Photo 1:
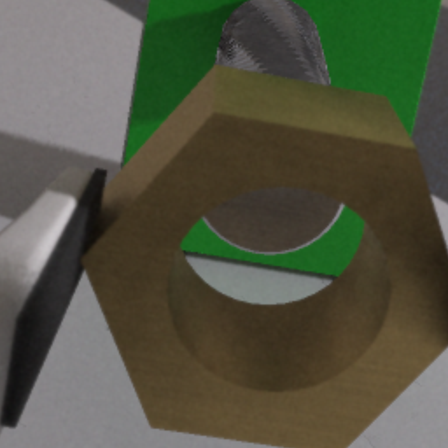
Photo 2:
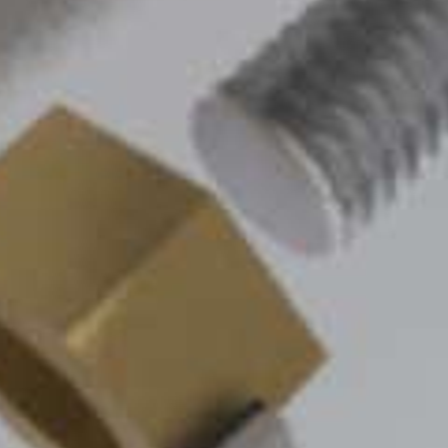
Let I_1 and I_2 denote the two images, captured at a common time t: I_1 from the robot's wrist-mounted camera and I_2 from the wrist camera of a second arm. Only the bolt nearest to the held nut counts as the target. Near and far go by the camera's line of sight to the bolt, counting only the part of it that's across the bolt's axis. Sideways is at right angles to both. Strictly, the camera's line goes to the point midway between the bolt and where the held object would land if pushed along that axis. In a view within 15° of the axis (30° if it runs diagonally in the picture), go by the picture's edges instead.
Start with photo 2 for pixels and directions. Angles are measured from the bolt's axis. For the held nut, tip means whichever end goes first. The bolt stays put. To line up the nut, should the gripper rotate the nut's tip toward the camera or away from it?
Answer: Rotate the tip 2° toward the camera.

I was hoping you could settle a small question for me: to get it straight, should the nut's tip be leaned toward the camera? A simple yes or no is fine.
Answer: Yes

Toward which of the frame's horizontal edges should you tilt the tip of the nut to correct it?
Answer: Toward the bottom edge

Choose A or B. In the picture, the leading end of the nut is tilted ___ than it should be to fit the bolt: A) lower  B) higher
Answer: B

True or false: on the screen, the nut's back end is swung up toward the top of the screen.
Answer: False
